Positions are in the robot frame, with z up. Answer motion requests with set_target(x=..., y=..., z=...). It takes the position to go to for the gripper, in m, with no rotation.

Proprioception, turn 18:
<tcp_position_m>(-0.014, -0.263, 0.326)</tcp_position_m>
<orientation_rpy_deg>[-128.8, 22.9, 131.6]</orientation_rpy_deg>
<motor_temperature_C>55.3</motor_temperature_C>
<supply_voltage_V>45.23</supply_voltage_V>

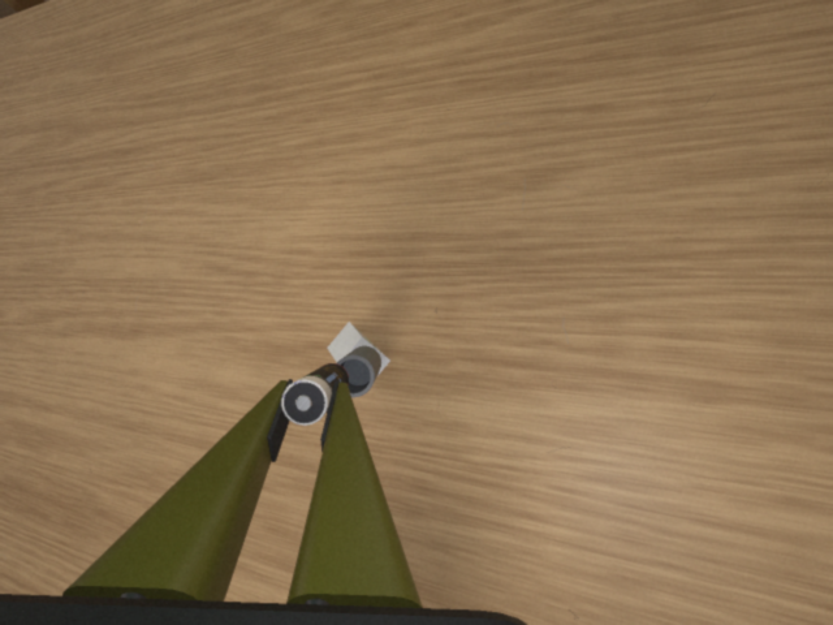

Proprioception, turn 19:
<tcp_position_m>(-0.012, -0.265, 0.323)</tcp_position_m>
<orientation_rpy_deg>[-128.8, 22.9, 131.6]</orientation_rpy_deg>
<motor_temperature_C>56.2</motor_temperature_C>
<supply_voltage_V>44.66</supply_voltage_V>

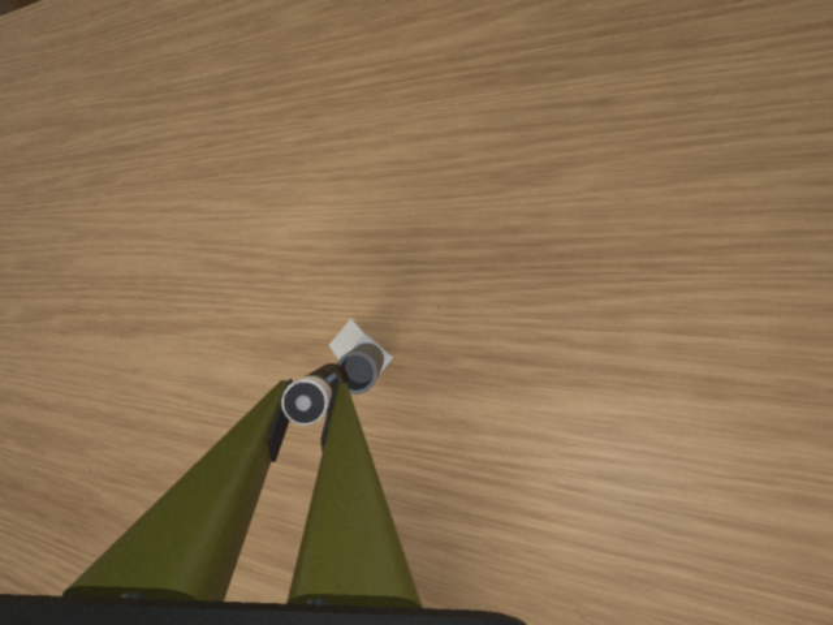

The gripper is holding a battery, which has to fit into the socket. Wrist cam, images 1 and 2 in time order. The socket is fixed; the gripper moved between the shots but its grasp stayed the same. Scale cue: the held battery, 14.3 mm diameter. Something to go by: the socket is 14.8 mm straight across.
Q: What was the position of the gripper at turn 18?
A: (-0.014, -0.263, 0.326)

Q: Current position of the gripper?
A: (-0.012, -0.265, 0.323)

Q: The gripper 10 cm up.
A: set_target(x=-0.012, y=-0.265, z=0.423)
